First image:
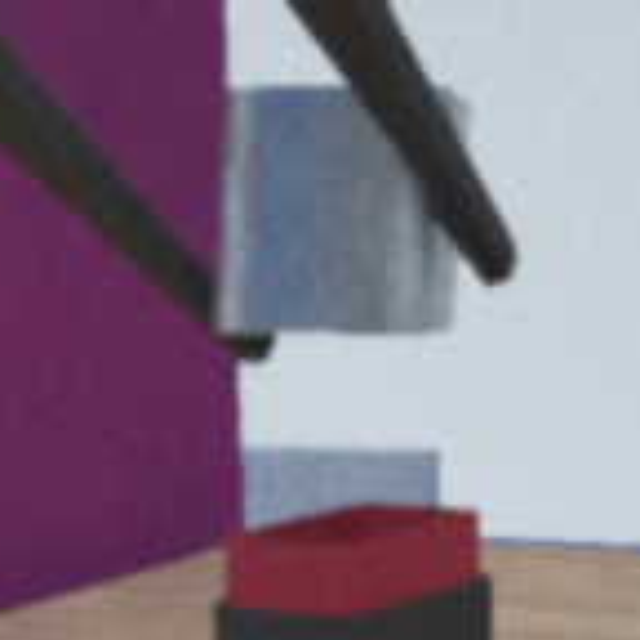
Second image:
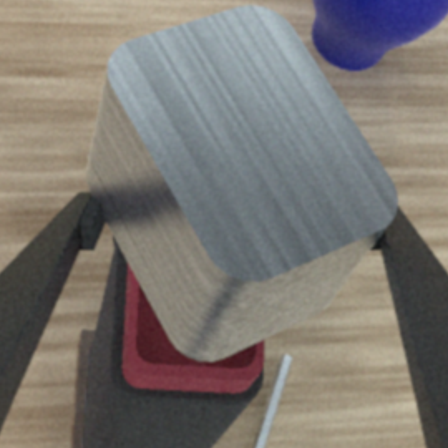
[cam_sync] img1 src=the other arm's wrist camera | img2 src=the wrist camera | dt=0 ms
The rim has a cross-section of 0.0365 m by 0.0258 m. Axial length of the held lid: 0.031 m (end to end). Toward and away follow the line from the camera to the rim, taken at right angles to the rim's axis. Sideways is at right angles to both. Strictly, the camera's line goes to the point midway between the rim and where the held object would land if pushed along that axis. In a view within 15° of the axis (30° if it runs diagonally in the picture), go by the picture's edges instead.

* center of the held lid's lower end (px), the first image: x=337, y=331
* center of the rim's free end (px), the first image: x=352, y=523
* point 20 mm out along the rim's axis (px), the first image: x=350, y=387
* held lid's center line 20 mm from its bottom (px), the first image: x=346, y=183
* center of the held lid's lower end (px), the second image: x=210, y=230
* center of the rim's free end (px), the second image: x=198, y=284
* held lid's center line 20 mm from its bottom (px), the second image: x=236, y=171
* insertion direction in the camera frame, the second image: [-0.22, 0.39, 0.89]
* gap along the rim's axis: 28 mm
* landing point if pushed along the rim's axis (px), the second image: x=186, y=284
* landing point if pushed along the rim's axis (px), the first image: x=340, y=523
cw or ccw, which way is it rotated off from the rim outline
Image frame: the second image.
ccw
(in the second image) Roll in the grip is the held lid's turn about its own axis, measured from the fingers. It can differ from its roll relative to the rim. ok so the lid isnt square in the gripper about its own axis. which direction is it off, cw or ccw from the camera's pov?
ccw
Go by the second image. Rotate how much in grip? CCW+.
-31°
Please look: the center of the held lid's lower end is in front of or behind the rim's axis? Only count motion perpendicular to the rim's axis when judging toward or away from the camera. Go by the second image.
in front
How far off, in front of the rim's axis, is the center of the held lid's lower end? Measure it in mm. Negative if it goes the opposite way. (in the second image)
1
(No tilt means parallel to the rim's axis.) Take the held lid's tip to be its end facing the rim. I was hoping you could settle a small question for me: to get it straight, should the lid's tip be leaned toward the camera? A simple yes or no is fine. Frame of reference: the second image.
No
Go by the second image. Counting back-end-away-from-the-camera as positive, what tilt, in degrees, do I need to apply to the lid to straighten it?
-5 degrees
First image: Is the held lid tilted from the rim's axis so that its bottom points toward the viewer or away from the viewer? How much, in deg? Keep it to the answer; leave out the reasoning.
3° toward
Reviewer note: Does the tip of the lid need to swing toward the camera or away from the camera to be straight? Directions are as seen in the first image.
The tip needs to swing 3° away from the camera.
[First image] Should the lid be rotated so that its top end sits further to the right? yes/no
no
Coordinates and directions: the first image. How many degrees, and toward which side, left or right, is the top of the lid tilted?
5 degrees, right
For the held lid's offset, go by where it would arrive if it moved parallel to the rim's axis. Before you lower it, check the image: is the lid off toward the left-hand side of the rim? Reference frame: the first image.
Yes
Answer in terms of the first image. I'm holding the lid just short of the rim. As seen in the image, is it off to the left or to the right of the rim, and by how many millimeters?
To the left, 2 mm
